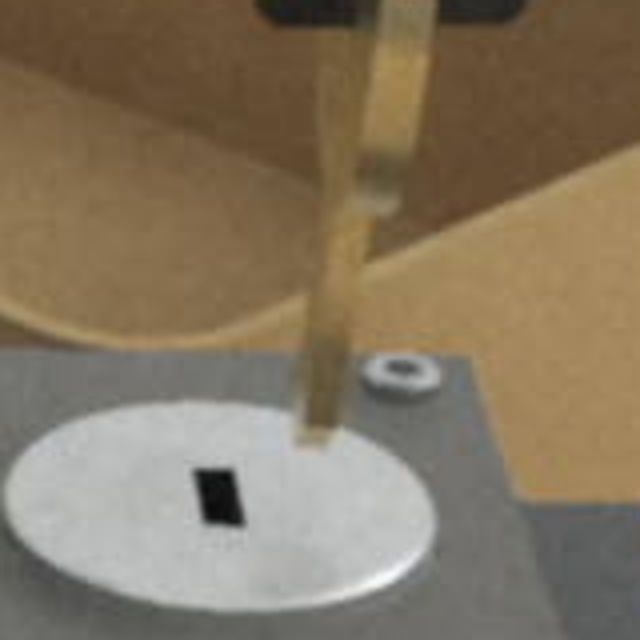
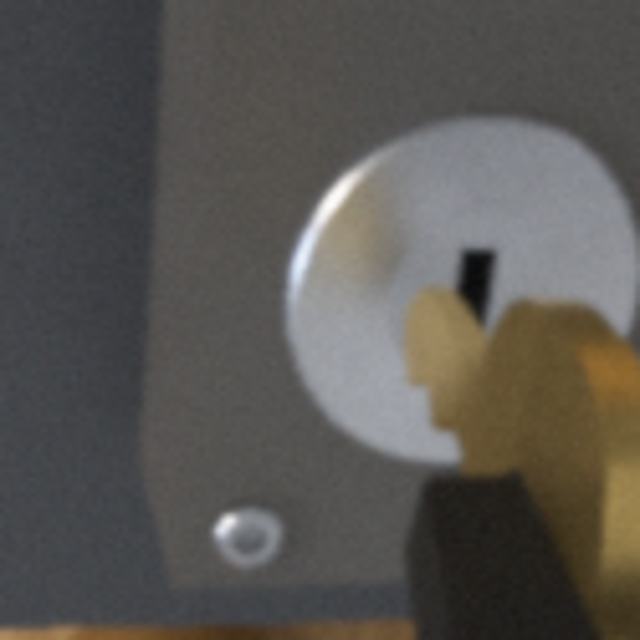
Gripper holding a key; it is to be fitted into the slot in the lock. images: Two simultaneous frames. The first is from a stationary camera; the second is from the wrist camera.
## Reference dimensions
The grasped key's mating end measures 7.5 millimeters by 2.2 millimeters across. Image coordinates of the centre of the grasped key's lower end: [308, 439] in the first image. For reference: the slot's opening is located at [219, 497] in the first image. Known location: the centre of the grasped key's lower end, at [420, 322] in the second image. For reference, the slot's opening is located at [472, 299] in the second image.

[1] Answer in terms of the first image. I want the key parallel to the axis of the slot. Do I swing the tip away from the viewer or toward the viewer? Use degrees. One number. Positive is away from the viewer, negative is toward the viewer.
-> -2.8
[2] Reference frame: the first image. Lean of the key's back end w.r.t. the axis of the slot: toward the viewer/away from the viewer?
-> toward
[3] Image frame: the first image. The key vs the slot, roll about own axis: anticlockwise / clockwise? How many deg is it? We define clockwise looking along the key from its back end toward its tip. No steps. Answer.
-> clockwise, 1.3°
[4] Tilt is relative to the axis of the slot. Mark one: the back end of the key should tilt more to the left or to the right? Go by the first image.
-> left
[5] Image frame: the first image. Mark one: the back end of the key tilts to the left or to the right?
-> right
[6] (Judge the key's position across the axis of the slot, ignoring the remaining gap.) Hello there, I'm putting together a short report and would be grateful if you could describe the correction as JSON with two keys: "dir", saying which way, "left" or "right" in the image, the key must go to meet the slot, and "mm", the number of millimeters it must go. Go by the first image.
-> {"dir": "left", "mm": 5.5}
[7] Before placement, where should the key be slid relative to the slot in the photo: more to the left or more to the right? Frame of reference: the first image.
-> It should be slid more to the left.
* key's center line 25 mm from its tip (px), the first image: [363, 90]
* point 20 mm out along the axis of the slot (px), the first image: [240, 216]
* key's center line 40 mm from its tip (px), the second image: [600, 617]
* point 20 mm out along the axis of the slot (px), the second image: [566, 427]
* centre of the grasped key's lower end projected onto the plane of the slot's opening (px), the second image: [403, 296]
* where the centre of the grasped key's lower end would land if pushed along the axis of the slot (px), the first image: [303, 500]
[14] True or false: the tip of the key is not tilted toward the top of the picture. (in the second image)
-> True
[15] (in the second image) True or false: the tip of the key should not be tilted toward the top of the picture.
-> False
